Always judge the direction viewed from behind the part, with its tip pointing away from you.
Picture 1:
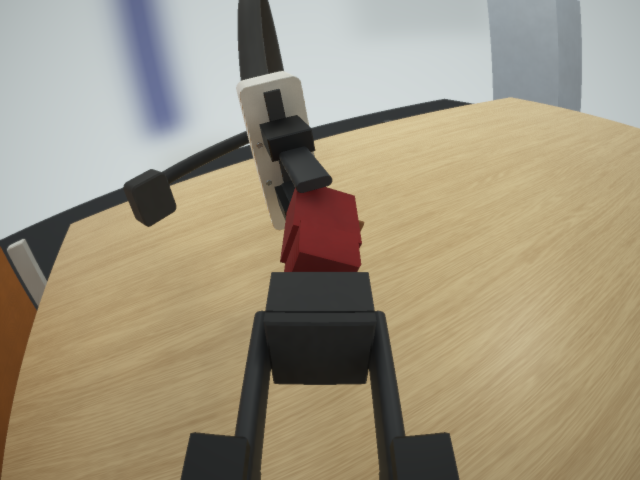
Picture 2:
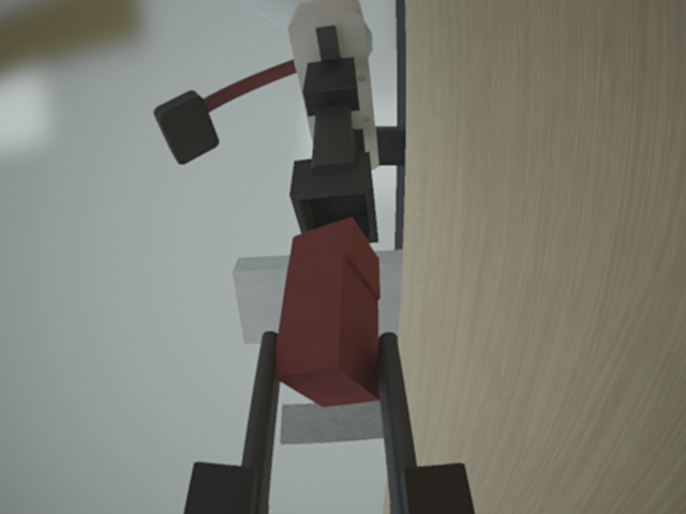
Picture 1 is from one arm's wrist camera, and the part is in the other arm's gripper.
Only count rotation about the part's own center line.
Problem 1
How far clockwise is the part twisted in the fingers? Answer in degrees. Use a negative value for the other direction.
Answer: -28

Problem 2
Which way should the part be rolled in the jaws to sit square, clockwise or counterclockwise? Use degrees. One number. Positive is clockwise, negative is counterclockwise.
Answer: +28
